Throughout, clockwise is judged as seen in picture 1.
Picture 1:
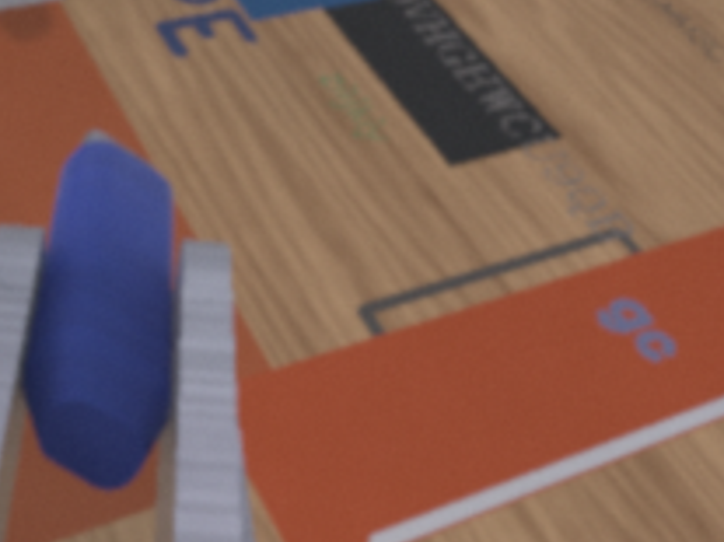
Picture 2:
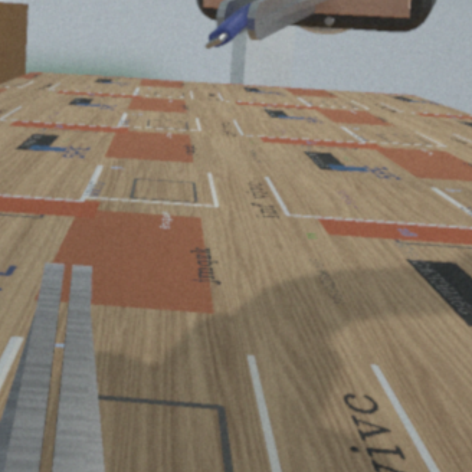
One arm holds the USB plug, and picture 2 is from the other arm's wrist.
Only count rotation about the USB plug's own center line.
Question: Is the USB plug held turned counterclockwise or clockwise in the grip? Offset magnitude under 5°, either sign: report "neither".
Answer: clockwise
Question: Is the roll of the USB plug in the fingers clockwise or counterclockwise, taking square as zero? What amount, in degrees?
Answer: clockwise, 29°
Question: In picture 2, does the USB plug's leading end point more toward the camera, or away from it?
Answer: toward
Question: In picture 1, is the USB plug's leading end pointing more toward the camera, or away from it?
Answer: away
